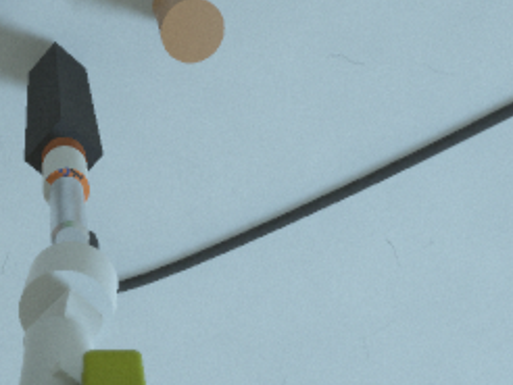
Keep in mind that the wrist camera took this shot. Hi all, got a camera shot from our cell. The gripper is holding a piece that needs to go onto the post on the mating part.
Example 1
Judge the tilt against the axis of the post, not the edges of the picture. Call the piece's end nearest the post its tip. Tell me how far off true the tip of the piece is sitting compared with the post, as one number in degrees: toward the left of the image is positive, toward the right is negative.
-7.2°

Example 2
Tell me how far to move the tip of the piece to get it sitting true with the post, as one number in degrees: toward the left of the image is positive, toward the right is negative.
7.2°

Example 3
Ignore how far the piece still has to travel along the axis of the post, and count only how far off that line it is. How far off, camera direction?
1.8 mm too close to the camera.

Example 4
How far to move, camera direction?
1.8 mm away from the camera.
